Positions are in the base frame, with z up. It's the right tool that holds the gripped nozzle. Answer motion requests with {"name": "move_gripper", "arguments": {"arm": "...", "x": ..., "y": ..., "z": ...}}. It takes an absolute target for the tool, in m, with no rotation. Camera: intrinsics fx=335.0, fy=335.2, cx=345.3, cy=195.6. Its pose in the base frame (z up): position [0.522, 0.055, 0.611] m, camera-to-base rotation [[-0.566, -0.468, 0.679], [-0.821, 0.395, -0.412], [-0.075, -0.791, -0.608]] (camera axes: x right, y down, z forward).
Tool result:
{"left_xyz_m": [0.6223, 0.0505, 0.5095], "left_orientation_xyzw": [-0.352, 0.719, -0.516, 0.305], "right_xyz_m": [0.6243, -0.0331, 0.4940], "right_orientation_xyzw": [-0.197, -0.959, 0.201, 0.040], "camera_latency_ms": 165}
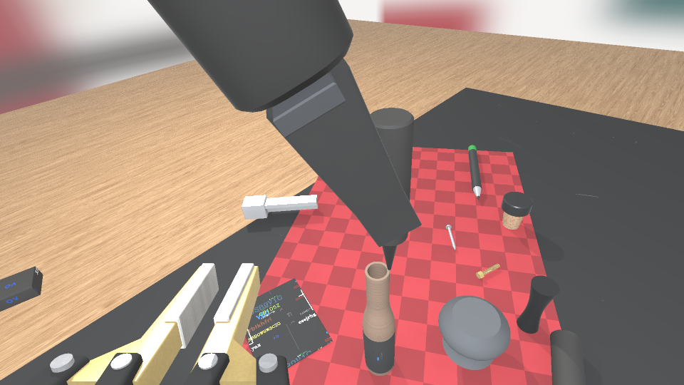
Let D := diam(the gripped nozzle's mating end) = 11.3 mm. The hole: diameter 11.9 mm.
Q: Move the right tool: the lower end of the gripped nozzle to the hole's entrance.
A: {"name": "move_gripper", "arguments": {"arm": "right", "x": 0.6276, "y": -0.0264, "z": 0.4938}}
